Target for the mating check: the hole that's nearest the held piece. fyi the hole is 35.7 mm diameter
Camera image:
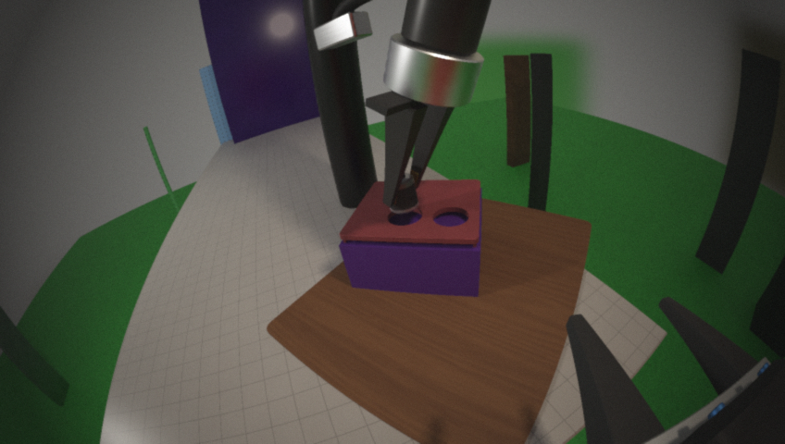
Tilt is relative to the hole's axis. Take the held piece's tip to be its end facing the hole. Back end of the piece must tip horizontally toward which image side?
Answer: Right
